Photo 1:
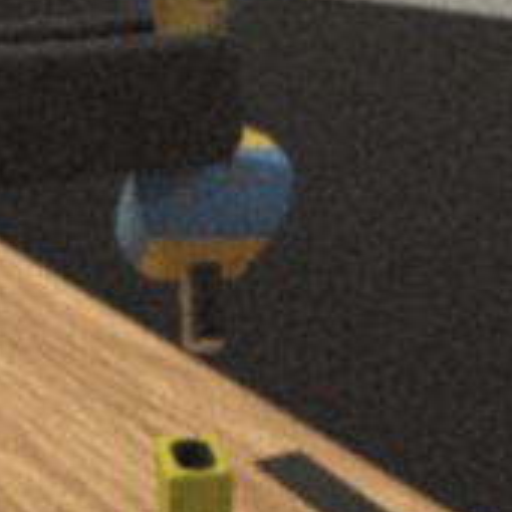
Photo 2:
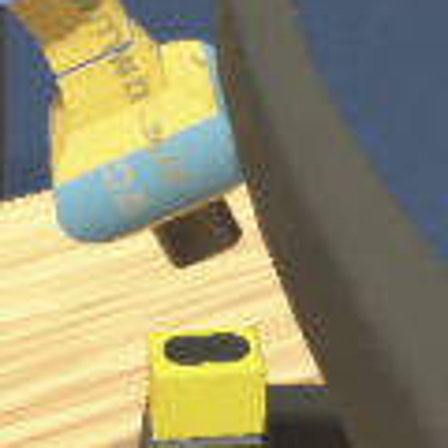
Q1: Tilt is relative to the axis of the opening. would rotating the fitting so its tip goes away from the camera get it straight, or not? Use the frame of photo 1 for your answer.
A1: yes

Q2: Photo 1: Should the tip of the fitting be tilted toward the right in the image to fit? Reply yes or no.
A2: no

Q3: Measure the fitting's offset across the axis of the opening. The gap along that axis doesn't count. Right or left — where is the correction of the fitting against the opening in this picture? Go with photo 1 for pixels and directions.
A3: Left
